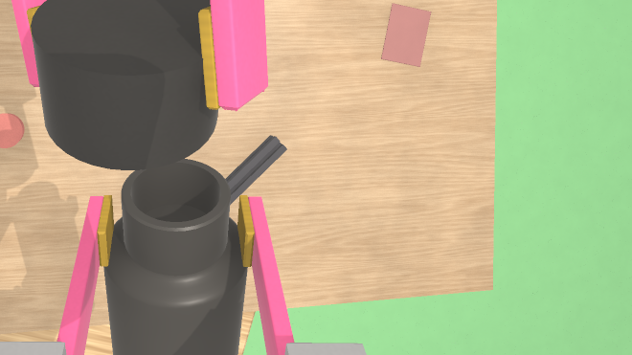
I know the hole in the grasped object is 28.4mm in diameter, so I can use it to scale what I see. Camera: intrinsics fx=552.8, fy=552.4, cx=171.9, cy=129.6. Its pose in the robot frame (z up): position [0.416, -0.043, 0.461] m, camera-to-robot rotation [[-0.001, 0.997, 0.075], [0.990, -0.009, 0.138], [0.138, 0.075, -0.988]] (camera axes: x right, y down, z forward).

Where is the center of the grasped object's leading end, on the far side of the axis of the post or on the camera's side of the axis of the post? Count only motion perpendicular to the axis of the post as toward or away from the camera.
Camera's side

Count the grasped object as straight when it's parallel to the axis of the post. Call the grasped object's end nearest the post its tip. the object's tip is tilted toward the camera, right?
no

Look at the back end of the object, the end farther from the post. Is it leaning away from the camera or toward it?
Toward it

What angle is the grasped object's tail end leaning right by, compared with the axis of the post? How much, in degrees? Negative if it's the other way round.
+2.0

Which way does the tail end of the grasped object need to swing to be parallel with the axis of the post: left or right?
Left

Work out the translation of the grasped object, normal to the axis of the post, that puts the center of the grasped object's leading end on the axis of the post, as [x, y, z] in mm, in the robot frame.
[-6.8, 10.0, -10.2]

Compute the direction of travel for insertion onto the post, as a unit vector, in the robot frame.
[0.86, 0.07, -0.50]

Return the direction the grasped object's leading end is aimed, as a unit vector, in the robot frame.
[0.81, 0.05, -0.58]
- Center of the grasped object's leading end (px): (131, 111)
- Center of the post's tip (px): (175, 190)
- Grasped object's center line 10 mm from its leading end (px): (131, 67)
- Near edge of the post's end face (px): (178, 227)
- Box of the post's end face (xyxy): [123, 158, 228, 227]
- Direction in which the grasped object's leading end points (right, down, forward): [-0.04, 0.77, 0.64]
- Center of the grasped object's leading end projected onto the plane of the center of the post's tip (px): (137, 229)
